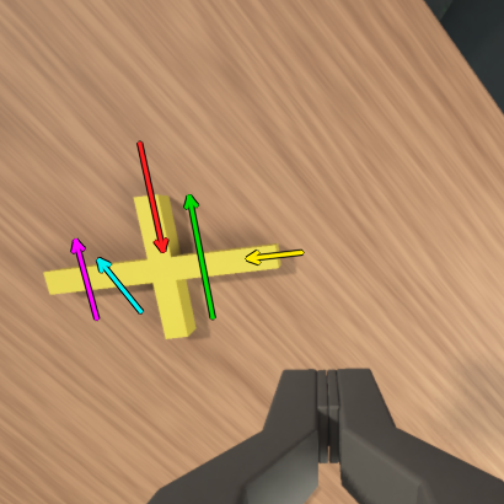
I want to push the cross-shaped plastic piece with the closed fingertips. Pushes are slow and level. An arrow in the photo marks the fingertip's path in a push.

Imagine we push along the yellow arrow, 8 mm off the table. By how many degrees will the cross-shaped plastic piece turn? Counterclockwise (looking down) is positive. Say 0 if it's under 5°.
0
